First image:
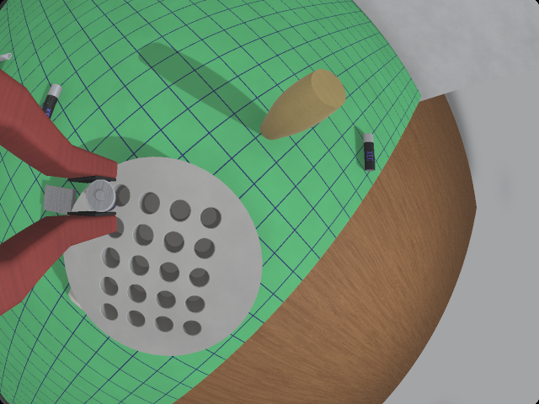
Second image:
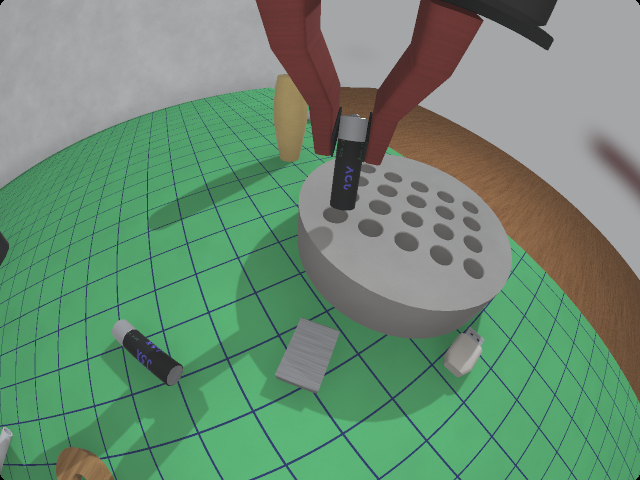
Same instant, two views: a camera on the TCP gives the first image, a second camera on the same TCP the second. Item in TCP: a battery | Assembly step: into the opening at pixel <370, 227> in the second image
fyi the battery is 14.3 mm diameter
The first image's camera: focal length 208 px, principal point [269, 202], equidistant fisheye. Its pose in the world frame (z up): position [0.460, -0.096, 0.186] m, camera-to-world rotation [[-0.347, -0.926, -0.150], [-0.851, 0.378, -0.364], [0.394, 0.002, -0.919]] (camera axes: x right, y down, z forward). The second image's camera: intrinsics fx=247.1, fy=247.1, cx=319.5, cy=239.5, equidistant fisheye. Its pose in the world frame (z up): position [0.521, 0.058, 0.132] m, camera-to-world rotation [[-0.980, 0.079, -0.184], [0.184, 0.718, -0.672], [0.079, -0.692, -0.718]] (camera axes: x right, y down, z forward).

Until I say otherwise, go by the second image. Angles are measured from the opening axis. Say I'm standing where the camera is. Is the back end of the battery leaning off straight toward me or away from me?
Away
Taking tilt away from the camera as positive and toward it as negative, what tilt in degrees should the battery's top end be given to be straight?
-17.3°
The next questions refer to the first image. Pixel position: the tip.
[107, 200]
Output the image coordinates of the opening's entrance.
[113, 227]
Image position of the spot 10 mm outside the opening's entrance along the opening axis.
[109, 229]
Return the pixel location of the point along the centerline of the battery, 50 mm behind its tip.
[100, 195]
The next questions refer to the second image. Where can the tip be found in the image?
[342, 206]
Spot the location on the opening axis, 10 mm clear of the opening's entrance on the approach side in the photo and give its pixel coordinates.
[374, 214]
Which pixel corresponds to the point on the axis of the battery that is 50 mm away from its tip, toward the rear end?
[354, 116]
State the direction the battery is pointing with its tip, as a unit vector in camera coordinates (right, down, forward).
[-0.10, 0.87, 0.47]
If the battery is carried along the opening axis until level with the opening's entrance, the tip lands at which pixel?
[339, 221]
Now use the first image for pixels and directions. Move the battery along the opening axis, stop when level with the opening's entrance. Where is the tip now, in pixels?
[113, 200]
